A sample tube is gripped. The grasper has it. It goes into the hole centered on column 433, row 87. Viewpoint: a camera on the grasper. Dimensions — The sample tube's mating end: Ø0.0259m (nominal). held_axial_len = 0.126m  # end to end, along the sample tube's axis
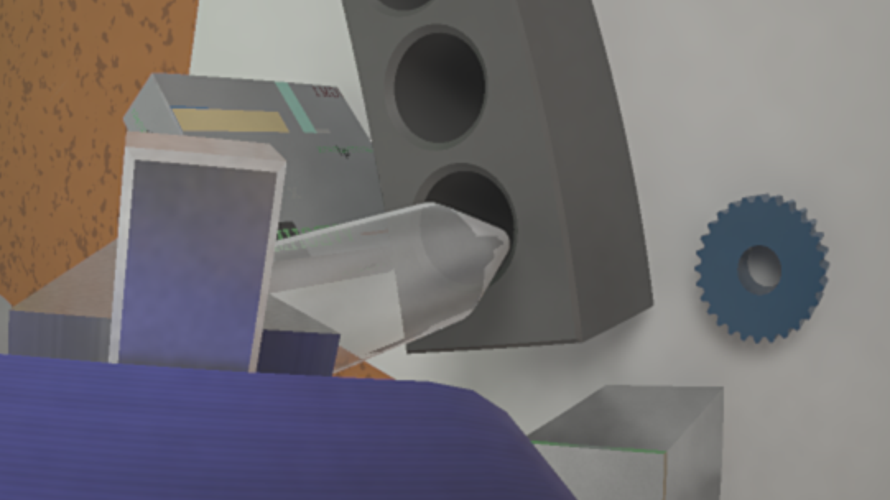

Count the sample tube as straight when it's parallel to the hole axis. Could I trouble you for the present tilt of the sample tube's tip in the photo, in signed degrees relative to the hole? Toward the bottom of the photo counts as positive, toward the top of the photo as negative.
-7°
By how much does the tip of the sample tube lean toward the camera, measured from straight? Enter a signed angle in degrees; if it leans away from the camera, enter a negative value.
6°
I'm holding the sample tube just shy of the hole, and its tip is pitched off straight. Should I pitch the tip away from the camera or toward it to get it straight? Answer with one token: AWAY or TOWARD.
AWAY
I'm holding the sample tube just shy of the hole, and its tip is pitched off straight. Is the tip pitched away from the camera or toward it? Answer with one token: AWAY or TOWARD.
TOWARD
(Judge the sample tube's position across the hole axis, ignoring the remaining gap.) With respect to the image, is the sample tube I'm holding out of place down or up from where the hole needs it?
down
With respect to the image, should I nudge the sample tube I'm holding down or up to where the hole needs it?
up
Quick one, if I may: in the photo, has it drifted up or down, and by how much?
Down, 38 mm
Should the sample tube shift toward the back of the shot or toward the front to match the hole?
Toward the back
